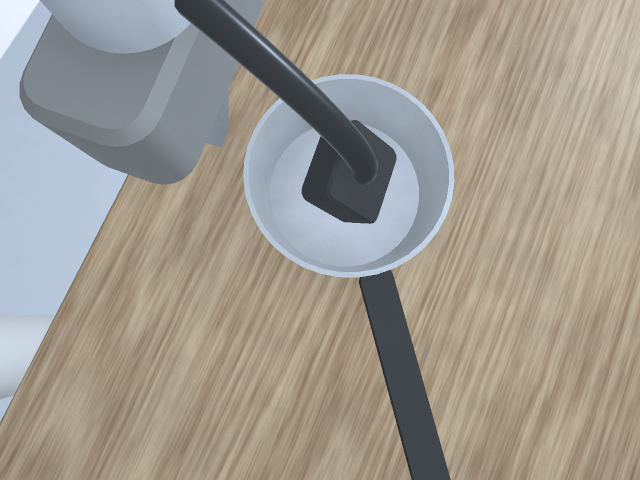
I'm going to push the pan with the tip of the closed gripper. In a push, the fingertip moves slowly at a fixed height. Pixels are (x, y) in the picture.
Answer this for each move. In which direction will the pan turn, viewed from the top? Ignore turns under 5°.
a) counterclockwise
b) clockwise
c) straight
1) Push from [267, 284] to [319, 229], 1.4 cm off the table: c
